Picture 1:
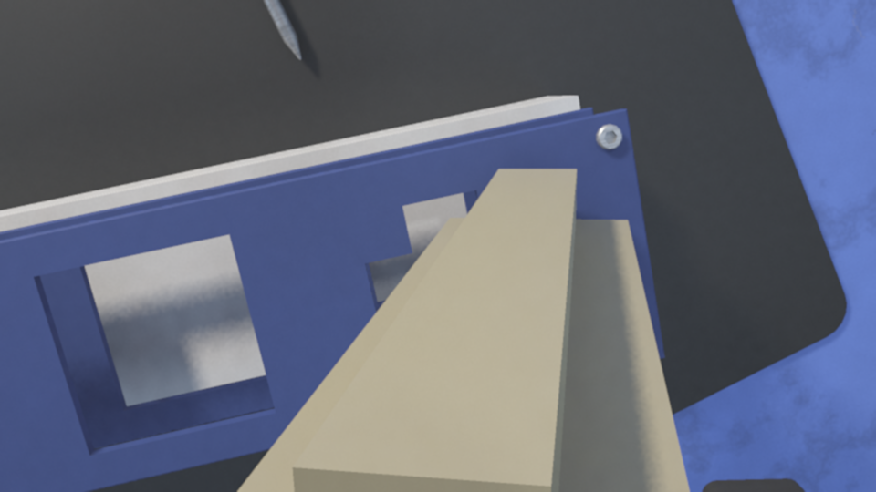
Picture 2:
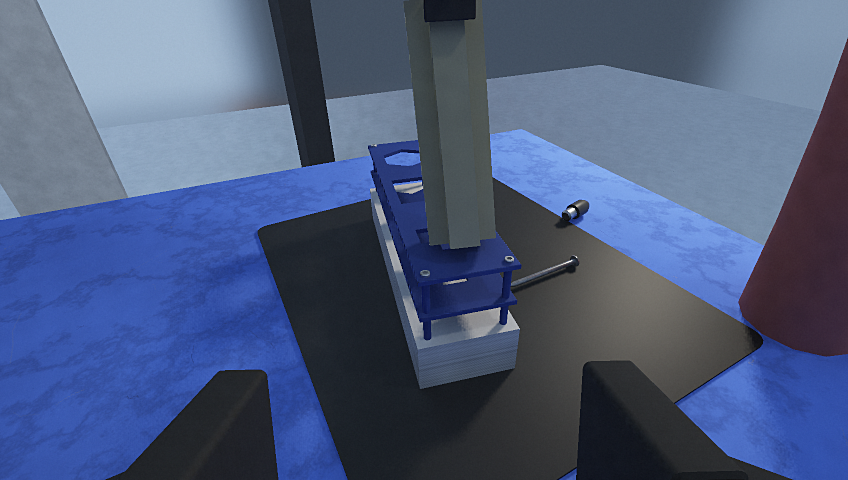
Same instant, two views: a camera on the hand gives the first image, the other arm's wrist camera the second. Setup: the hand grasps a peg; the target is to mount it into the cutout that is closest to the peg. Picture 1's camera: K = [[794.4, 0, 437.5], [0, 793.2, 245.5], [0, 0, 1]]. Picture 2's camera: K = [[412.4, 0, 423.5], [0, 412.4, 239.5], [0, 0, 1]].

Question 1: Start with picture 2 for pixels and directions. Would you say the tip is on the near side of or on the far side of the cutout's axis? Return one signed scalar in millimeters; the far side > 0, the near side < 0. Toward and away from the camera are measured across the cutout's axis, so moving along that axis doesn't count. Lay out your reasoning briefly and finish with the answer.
Picture 2: tip at (461, 237), cutout at (447, 232)
Picture 1: tip at (537, 255), cutout at (456, 280)
Let g be the gap along the axis, d the offset away from picture 2's camera, and s the offset to the right in picture 2
s ≈ 8.7 mm
In picture 2 it looks -3.6 mm out along the axis: 0.85 g + 0.52 d - 0.01 s = -3.6
In picture 1 it looks 19.0 mm across the axis (right is positive): -0.83 d + 0.56 s = 19.0
Solving: g = 6.3 mm, d = -17.0 mm
Final answer: -17.0
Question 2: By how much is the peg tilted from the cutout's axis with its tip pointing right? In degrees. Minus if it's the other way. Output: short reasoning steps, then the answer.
Tip at (461, 237)
50 mm back along its center line: (454, 156)
If it were straight, that would be at (462, 161)
The difference has a component of 8.3 px left
At about 1.76 px/mm, that's 8.3 / 1.76 = 4.7 mm
Its tail end leans asin(4.7 / 50) = 5° that way, so its tip points right
Final answer: +5
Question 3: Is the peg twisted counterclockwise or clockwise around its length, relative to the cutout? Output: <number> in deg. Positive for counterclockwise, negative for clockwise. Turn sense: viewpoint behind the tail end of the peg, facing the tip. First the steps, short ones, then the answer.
Across its tip, its midline runs from (429, 241) to (493, 234)
Matched to the cutout, that would run from (430, 243) to (491, 232)
So it's rolled about 10° clockwise
Final answer: -10
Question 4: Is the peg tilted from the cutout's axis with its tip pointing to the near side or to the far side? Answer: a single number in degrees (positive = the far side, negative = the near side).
-16
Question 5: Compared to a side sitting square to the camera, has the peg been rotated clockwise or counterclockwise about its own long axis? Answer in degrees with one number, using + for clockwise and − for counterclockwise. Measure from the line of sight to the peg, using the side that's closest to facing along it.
-6
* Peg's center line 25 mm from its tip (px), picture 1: (529, 287)
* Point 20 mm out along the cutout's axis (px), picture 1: (468, 301)
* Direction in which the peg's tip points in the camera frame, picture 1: [0.18, -0.25, 0.95]
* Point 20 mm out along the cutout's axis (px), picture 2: (447, 205)
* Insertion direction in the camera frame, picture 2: [0.03, 0.84, 0.54]
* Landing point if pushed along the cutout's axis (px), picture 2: (461, 246)
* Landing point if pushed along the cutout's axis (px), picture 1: (531, 250)
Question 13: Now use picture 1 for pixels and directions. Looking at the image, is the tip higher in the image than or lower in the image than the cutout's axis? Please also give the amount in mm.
7.0 mm higher
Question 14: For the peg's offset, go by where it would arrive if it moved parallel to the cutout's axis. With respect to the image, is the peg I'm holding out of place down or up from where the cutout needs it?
up
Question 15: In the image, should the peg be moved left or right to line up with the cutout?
Left
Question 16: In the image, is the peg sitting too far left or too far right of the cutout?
Right
